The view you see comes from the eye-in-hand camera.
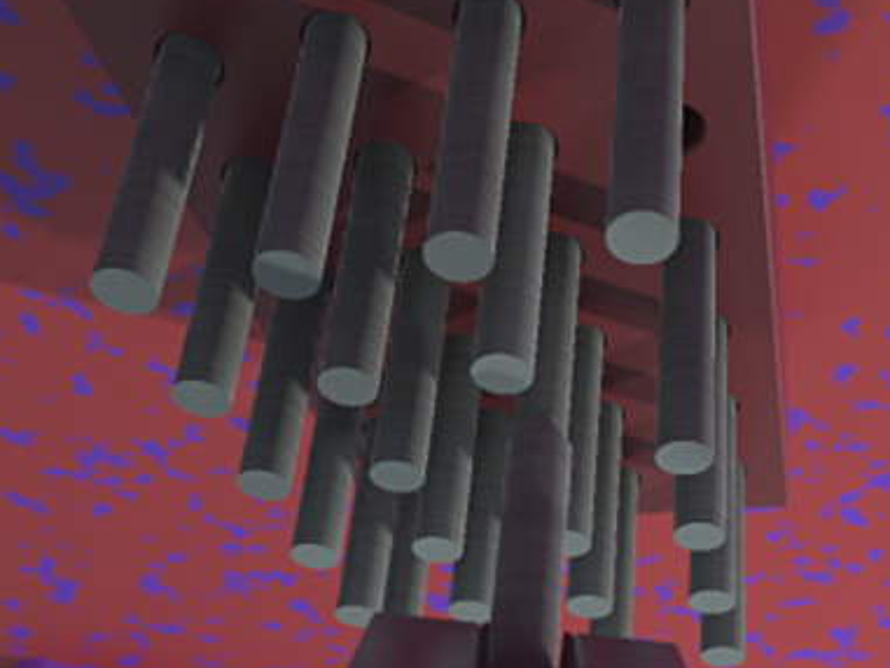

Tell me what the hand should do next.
Move the gripped object 1.20 cm right and 0.29 cm toward the camera. Then guide it straight in.

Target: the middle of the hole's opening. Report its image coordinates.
[672, 130]

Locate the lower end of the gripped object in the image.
[542, 416]

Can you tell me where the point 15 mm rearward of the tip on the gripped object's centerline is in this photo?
[531, 545]

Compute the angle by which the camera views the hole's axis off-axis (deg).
41

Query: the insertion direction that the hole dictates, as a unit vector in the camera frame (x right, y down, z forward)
[0.07, -0.89, 0.45]

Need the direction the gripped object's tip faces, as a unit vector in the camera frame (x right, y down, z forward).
[0.07, -0.89, 0.45]

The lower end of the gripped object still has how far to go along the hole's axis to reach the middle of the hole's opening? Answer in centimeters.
3.77 cm

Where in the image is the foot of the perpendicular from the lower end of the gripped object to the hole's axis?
[664, 404]
